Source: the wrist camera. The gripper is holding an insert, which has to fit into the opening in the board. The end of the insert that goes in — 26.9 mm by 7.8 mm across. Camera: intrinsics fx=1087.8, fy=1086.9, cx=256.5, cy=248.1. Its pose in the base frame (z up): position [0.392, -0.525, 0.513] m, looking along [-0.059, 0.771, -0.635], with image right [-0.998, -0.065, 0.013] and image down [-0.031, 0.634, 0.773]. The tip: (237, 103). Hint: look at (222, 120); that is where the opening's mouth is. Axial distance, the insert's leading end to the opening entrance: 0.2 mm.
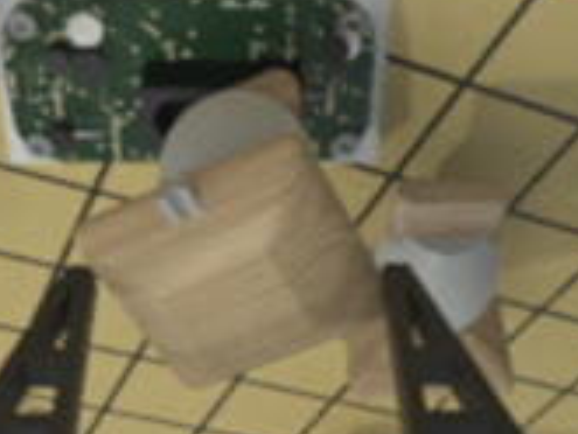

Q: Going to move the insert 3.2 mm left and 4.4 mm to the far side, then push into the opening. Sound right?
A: No. Roll the insert 27 deg clockwise, as seen from its back end. Then make that move, and slide it straight in.
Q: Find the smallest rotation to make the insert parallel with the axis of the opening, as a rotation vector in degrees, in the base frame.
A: [0, 0, 0]
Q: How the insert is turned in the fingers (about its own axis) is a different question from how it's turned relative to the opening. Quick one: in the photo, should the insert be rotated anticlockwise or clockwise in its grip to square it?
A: It should be rotated clockwise in its grip.
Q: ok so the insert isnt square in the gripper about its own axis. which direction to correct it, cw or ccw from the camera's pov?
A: cw
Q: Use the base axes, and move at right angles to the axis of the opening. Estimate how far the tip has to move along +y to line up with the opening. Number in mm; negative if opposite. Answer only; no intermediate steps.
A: 4.4
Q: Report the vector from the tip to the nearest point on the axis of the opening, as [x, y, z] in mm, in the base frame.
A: [3.0, 4.4, 0.9]
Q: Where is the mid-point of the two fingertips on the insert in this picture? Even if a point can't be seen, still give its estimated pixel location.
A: (239, 276)
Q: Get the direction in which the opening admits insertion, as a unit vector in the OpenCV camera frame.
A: [-0.02, -0.62, 0.78]
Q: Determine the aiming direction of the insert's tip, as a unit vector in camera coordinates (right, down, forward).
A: [-0.02, -0.62, 0.78]
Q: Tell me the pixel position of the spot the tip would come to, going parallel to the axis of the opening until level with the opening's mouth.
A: (237, 102)
